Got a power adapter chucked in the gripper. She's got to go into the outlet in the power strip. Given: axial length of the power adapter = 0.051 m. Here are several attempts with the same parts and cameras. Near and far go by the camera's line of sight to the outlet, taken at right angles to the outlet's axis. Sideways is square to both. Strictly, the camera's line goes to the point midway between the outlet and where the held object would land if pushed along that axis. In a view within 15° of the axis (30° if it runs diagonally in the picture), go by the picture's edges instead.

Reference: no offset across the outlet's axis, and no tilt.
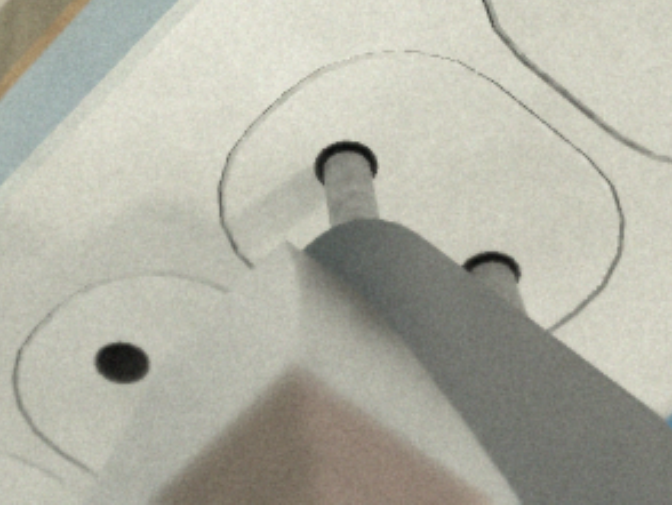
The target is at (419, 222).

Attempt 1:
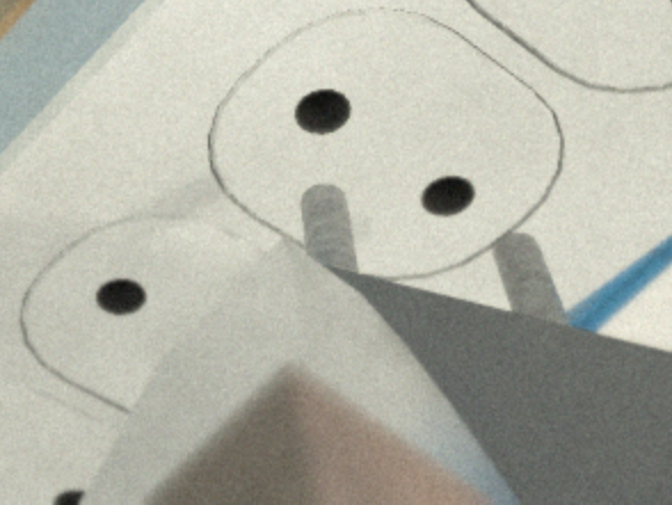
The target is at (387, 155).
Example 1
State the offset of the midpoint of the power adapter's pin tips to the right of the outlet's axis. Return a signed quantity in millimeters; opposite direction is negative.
0.7
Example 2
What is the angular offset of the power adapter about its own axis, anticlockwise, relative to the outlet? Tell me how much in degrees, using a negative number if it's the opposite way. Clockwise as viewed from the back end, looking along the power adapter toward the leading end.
25
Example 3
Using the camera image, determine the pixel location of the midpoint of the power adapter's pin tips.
(419, 223)
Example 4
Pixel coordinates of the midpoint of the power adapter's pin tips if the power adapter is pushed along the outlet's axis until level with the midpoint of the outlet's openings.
(388, 137)
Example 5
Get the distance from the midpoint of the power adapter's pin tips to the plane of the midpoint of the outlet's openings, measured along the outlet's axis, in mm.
12.8

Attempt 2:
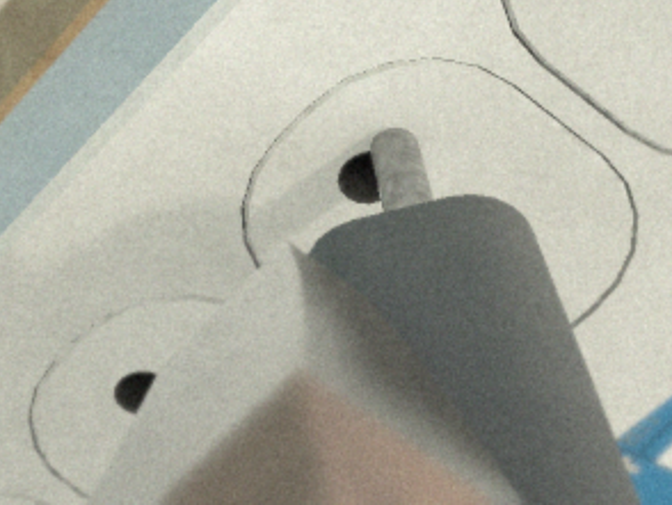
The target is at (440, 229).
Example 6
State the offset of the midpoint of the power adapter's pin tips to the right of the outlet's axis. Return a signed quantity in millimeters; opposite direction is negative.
-1.6
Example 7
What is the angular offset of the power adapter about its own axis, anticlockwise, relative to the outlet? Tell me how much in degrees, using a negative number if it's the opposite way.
-30
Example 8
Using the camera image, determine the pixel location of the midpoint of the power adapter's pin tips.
(419, 223)
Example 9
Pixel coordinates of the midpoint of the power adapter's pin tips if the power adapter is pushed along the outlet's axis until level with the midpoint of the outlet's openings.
(418, 221)
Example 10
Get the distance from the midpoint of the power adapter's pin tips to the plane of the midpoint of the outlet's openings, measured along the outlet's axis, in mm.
0.3

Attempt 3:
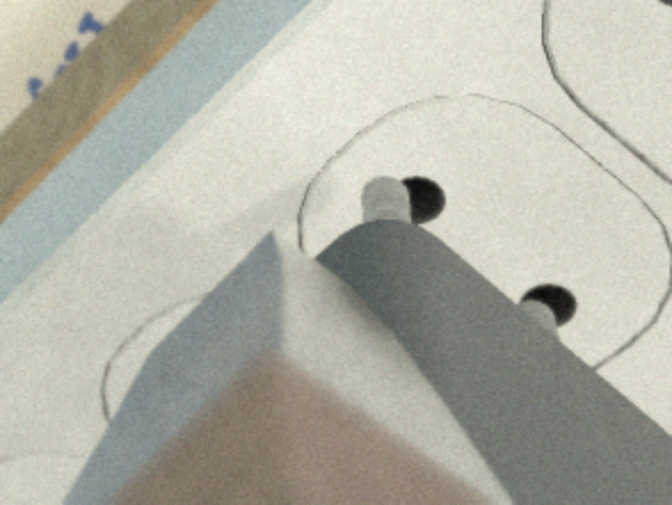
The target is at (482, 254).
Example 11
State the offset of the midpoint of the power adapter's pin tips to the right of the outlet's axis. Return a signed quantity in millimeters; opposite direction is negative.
-2.4
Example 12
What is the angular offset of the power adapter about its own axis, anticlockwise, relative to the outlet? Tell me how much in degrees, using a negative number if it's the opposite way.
0
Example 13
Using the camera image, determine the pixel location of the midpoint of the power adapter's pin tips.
(457, 255)
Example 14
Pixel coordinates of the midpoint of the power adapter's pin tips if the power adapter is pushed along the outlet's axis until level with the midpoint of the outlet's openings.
(446, 207)
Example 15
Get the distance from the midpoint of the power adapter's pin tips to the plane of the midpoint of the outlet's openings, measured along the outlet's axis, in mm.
7.7

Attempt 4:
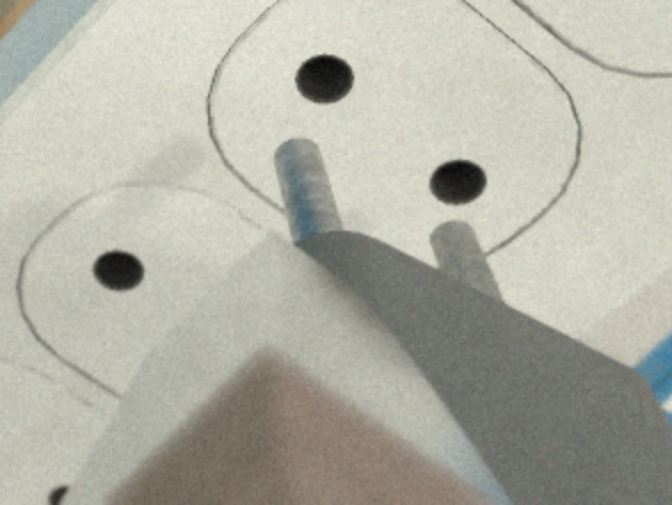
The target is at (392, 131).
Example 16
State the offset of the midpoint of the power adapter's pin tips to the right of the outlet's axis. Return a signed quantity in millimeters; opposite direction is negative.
-2.9
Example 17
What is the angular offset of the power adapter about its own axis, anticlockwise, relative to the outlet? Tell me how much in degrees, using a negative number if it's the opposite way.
5
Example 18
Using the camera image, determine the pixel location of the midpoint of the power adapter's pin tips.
(375, 194)
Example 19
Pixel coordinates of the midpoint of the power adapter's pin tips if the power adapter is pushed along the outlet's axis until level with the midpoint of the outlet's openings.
(362, 127)
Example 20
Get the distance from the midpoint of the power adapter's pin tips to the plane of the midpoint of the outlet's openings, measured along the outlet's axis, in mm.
11.2

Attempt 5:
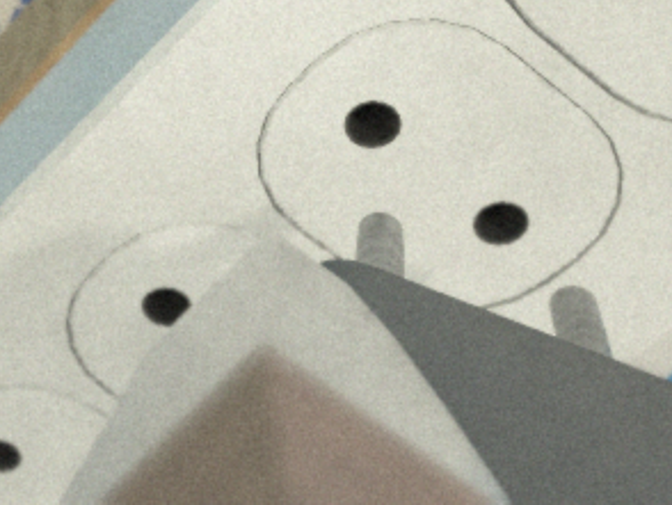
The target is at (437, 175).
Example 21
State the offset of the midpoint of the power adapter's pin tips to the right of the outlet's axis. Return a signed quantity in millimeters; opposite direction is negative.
1.0
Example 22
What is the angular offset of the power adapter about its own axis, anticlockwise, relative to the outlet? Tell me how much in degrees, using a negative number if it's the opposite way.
24
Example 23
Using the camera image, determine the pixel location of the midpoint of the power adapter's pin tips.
(475, 265)
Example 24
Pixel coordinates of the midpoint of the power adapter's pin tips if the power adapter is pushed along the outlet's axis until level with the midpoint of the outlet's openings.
(451, 186)
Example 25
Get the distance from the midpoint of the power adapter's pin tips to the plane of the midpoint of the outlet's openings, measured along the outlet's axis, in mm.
12.5

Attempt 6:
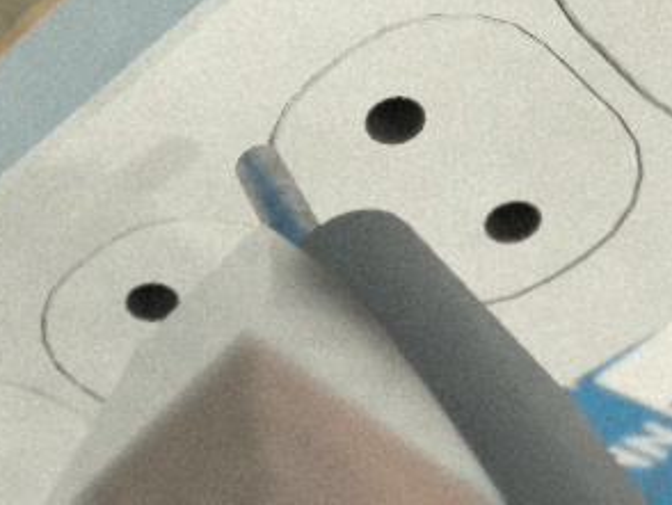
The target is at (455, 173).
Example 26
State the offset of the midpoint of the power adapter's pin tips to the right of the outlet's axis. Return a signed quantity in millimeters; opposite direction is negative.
-14.3
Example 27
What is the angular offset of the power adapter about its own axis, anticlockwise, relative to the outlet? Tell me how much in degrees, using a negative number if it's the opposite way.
-7
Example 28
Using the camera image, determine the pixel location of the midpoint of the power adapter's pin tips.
(313, 218)
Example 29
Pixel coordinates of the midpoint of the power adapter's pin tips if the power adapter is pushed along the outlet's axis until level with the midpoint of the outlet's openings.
(303, 170)
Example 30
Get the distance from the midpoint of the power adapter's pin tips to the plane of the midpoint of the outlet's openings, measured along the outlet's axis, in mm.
6.9

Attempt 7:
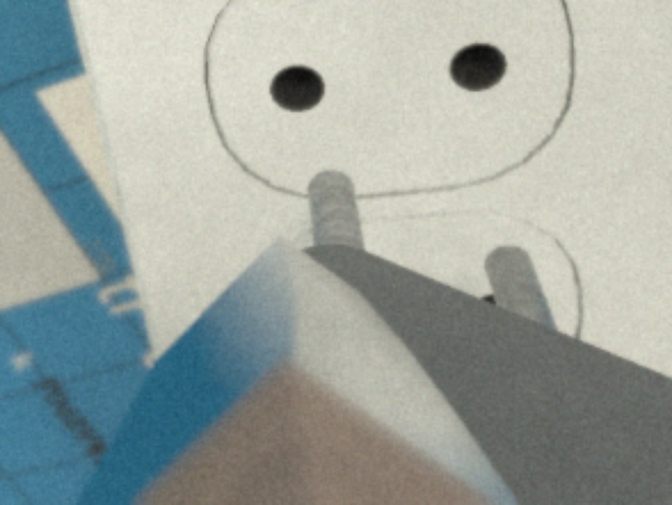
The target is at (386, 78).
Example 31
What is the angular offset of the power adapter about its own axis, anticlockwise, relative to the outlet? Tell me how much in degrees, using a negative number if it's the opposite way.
-35
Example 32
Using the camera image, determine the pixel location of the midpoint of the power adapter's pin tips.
(419, 223)
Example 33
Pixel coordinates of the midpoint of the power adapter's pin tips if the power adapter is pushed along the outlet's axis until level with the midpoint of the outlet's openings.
(395, 127)
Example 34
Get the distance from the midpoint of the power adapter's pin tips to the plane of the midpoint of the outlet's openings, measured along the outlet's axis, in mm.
16.3
